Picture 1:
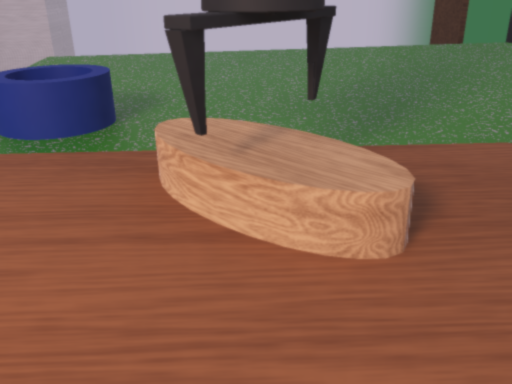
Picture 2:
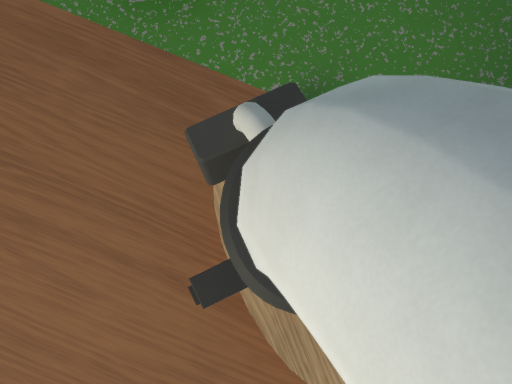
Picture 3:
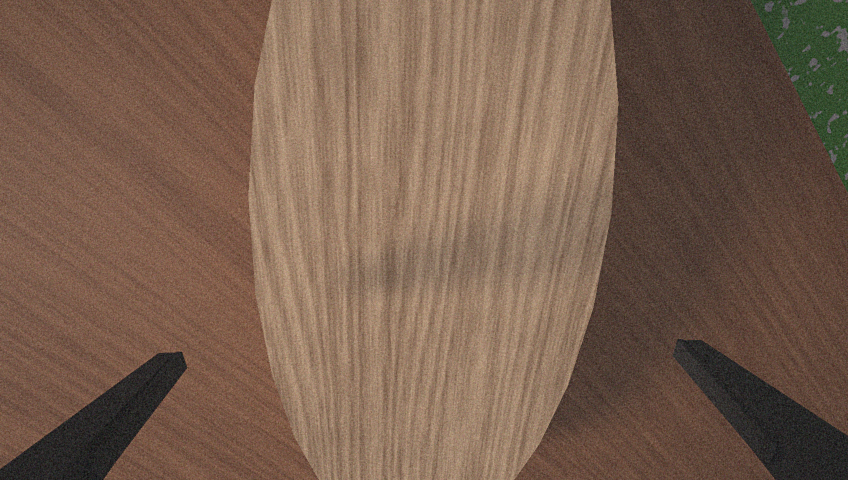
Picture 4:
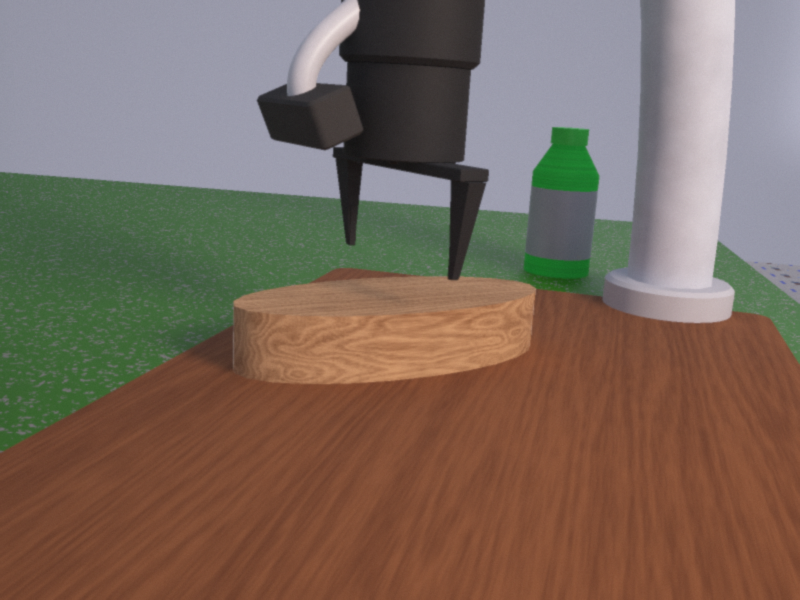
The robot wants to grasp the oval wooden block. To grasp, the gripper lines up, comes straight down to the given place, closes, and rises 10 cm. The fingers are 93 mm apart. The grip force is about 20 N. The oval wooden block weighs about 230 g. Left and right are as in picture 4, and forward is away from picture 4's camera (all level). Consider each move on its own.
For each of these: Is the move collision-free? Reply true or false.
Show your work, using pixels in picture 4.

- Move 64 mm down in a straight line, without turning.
Path of the gripper's tip: (397, 260) to (390, 373)
Height above the table: 52 mm to -11 mm
After 53 mm, a finger hits the table at (350, 332).
Answer: false

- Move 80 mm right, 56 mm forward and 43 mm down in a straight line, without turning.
Path of the gripper's tip: (397, 260) to (525, 319)
Height above the table: 52 mm to 9 mm
Nothing is in the way.
Answer: true

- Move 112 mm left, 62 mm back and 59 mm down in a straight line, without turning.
Path of the gripper's tip: (397, 260) to (156, 392)
Height above the table: 52 mm to -7 mm
After 126 mm, a finger hits the table at (156, 350).
Answer: false
